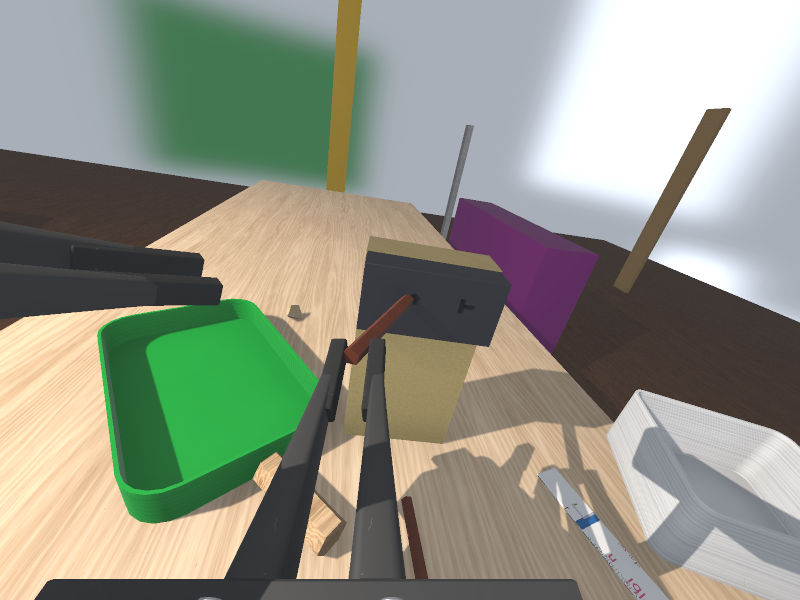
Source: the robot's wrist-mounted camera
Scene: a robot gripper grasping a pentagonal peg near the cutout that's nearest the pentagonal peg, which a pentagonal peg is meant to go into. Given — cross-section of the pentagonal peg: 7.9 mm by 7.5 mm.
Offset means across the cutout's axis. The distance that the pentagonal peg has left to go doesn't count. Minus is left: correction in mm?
3.9 mm

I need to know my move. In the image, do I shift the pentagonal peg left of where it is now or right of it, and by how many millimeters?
Right of it, 3.9 mm

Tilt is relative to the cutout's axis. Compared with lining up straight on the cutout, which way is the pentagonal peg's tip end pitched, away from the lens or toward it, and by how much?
Away from the lens, 9°

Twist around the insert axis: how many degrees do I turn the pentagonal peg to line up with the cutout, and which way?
10°, clockwise

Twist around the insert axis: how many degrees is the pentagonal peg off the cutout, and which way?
10°, counterclockwise

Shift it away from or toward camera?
Away

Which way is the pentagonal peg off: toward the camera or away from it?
Toward the camera, 1.7 mm.

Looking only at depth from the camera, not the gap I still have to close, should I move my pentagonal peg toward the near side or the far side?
Toward the far side.

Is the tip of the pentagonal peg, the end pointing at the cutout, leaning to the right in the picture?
Yes
